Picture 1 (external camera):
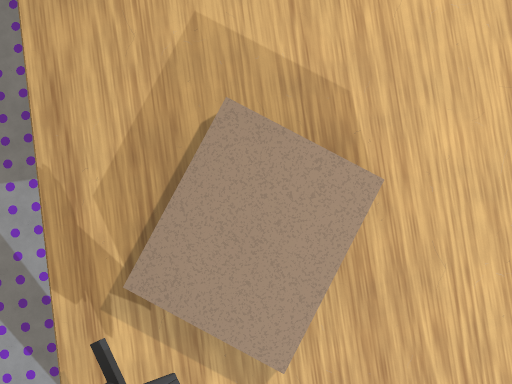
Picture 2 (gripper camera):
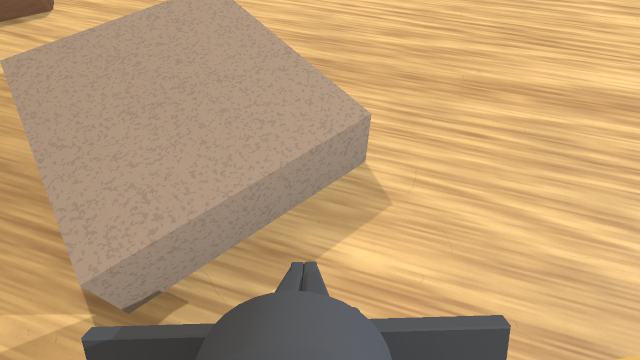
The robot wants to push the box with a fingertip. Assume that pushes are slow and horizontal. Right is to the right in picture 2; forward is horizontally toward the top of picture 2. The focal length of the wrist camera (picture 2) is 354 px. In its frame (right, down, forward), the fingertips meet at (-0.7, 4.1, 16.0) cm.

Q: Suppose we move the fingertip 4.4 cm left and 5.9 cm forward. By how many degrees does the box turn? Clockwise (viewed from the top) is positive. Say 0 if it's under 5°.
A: 0

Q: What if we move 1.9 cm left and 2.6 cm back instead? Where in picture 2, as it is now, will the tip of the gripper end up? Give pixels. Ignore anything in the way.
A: (255, 331)

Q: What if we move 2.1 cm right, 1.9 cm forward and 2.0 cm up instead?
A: (351, 210)
